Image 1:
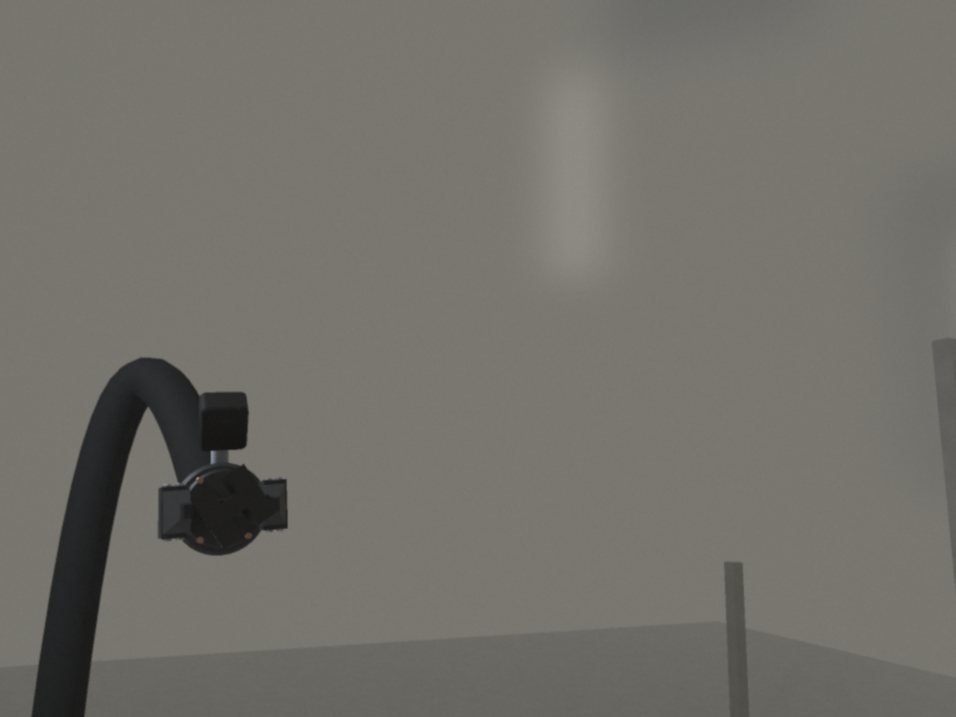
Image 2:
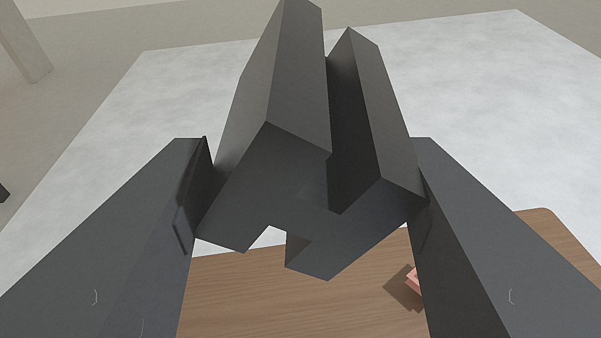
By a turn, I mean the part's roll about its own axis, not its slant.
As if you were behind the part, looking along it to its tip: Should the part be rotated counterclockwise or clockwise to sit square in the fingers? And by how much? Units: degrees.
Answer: counterclockwise, 31°
